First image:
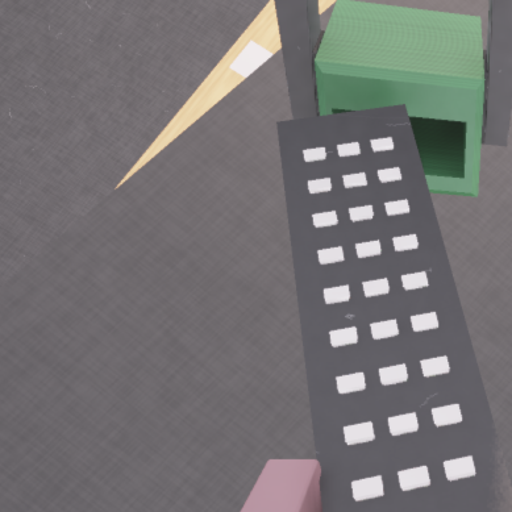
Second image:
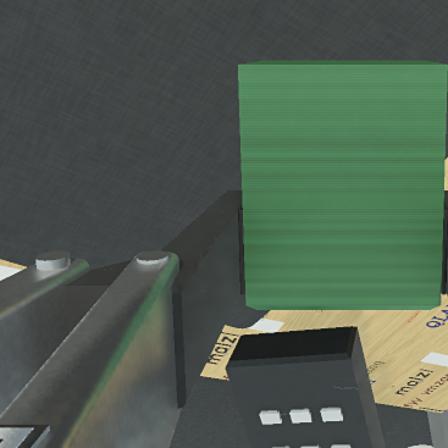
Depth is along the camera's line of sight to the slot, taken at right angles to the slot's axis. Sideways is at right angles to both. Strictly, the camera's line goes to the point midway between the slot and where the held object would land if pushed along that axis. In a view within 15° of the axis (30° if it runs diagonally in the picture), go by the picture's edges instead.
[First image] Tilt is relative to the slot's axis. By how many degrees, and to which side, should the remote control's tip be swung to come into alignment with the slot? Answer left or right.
13 degrees, right

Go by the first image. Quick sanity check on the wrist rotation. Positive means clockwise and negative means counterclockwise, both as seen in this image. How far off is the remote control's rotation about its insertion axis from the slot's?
-9°

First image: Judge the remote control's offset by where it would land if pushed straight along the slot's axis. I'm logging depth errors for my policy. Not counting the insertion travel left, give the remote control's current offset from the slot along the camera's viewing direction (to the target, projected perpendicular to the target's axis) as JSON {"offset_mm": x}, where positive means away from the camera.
{"offset_mm": -4.8}

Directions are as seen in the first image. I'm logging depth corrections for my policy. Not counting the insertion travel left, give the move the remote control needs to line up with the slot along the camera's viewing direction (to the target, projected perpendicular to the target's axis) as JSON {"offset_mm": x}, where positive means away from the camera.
{"offset_mm": 4.8}

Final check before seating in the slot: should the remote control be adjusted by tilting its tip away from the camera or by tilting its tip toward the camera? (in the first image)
It should be adjusted by tilting its tip 6° away from the camera.

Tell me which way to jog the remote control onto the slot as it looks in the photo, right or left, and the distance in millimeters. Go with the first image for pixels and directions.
Right, 14.2 millimeters
